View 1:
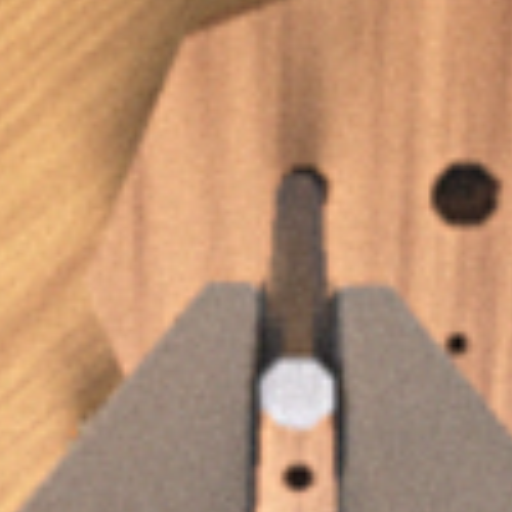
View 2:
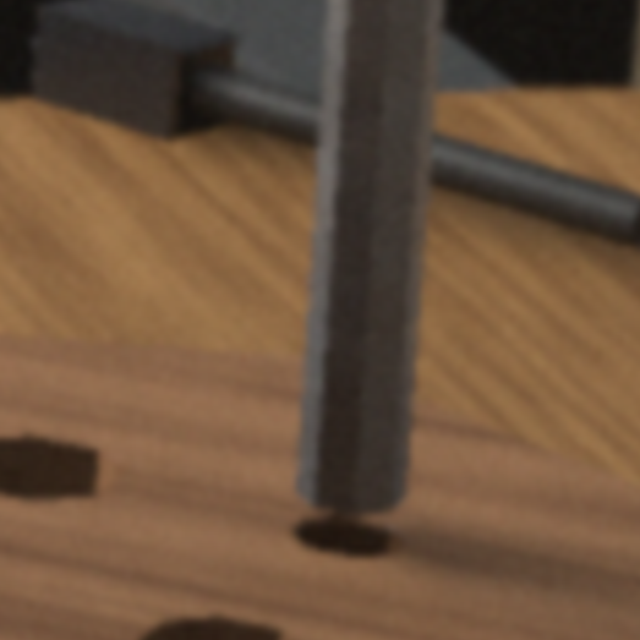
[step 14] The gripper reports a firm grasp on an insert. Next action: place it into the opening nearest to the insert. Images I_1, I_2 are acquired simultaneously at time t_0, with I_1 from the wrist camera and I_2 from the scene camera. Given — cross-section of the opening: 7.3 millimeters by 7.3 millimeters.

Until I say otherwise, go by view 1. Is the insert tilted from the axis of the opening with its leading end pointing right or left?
Left

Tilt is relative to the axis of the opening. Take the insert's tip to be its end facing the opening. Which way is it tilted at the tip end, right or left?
left

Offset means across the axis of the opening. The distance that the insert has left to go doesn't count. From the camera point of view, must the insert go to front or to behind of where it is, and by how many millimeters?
To front, 0.6 mm

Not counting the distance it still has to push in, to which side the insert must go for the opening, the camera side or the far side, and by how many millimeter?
To the camera side, 0.6 mm.

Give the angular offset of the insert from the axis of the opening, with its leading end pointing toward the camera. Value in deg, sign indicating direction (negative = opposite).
0.2

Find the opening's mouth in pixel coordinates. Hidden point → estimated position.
(304, 189)

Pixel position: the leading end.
(298, 198)

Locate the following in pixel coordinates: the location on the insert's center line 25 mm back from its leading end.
(298, 254)

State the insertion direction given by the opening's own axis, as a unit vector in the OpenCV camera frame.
[0.07, -0.26, 0.96]

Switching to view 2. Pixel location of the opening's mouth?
(351, 535)

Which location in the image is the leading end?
(351, 495)

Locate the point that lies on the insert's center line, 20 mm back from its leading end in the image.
(370, 221)

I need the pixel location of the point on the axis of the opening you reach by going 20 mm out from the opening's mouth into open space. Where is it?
(378, 259)

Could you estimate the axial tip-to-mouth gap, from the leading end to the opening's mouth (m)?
0.0026

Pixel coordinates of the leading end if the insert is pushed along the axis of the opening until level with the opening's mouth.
(347, 531)

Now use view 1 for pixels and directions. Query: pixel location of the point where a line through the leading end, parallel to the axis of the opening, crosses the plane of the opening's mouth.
(299, 193)
